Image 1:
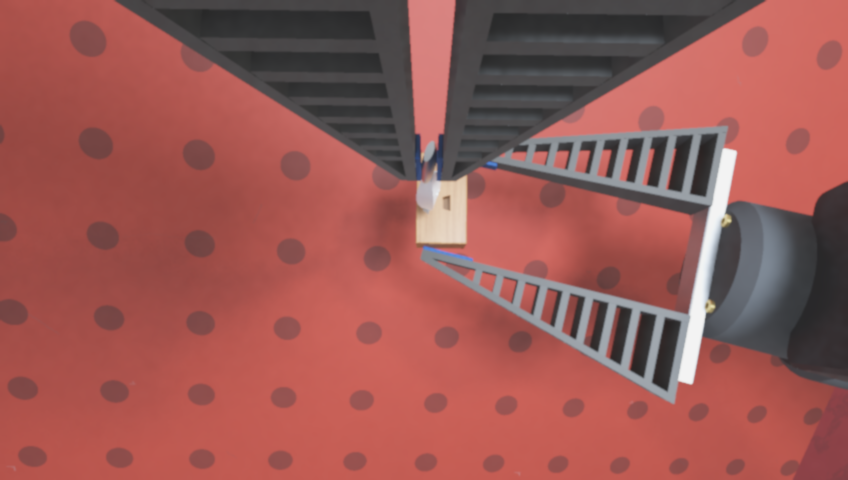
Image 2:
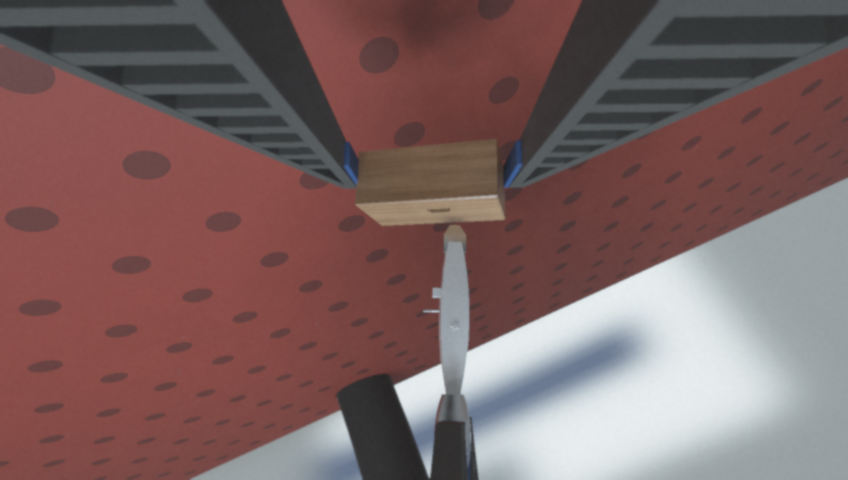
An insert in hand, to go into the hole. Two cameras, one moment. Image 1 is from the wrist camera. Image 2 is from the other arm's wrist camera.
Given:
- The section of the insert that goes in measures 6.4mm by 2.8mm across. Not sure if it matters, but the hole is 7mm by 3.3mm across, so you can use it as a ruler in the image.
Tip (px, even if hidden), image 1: [428, 208]
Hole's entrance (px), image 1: [446, 202]
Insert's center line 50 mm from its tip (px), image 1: [428, 171]
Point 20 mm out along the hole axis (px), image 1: [448, 190]
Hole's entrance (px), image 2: [439, 210]
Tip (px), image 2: [454, 225]
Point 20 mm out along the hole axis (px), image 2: [438, 281]
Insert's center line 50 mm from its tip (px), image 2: [452, 407]
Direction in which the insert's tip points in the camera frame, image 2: [0.03, -0.97, 0.24]
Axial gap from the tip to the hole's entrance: 2 mm
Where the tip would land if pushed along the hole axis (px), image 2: [454, 217]
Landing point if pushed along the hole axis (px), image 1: [428, 209]
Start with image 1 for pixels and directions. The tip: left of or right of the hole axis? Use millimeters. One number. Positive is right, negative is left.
-8
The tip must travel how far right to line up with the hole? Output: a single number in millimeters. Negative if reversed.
8
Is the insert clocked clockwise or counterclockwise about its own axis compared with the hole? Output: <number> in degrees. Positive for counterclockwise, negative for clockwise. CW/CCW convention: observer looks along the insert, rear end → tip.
-18
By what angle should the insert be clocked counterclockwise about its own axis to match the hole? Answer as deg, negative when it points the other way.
18
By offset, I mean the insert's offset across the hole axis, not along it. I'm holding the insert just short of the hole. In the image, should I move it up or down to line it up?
up
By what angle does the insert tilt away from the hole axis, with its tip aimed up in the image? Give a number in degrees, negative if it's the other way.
0
